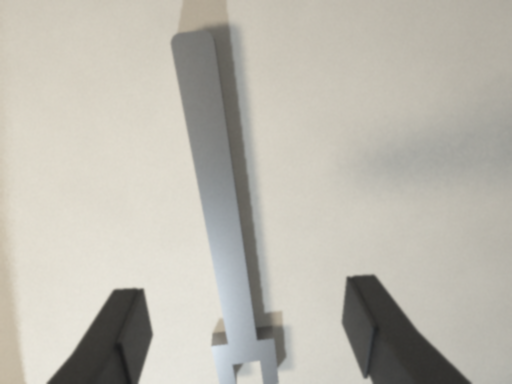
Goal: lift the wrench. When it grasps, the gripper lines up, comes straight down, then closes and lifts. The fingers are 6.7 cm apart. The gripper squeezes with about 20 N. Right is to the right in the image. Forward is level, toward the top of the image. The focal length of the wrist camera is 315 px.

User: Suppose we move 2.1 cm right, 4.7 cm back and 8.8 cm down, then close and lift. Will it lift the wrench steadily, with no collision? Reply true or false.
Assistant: false
